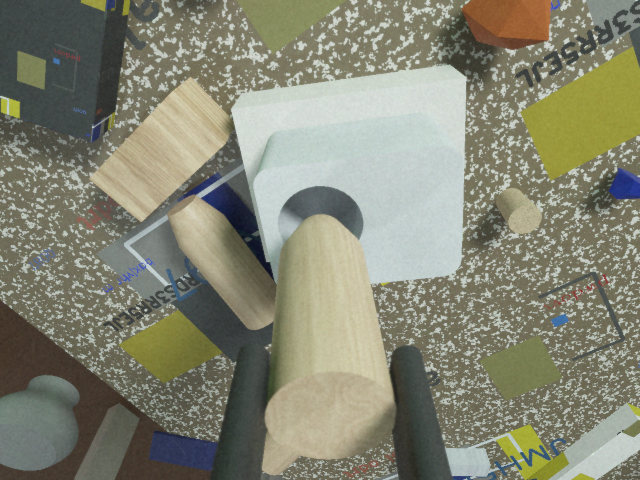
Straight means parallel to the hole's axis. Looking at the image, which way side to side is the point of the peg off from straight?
Left
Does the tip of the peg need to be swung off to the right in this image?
Yes.
